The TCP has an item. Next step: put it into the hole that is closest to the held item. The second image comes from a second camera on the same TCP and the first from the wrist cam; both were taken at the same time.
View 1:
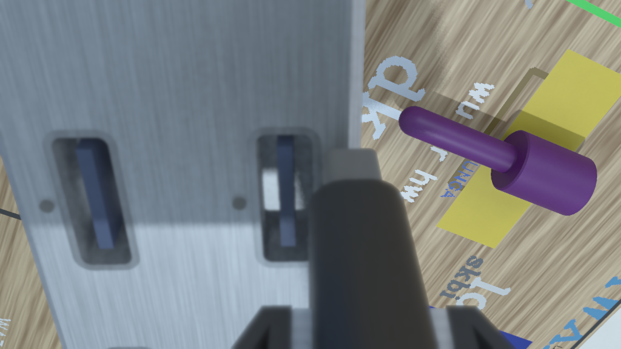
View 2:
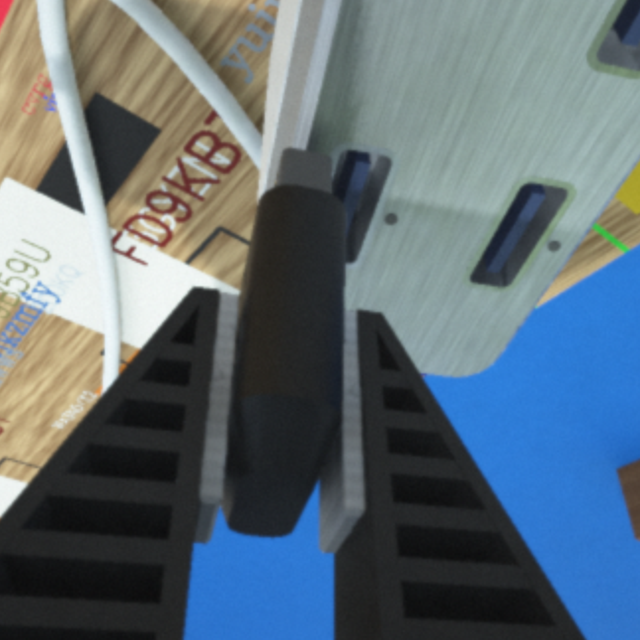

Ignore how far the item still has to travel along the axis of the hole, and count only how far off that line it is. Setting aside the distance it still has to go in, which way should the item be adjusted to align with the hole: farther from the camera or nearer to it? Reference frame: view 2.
Farther

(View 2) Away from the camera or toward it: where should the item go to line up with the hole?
Away from it

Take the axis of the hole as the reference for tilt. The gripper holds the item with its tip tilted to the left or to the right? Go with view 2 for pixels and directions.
The tip is tilted to the right.

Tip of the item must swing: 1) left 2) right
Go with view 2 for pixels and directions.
1

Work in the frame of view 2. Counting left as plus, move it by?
-8.2 mm
